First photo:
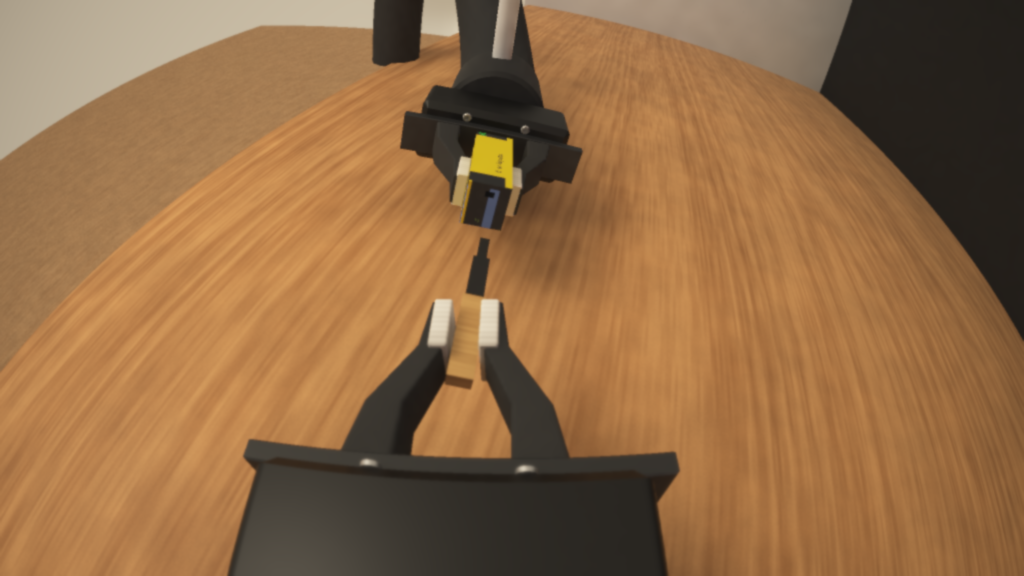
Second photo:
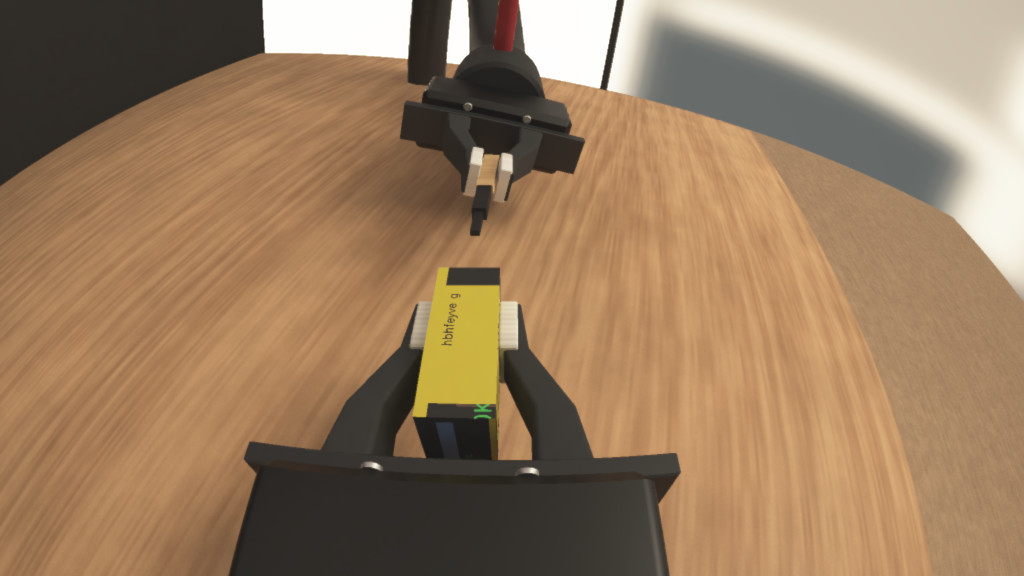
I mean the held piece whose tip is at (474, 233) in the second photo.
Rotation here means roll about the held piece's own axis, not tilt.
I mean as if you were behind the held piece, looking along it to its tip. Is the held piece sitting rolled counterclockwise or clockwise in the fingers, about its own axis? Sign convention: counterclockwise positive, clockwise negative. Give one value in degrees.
-13

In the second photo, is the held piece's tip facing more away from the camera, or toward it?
toward

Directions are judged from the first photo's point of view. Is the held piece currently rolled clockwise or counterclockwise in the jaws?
clockwise
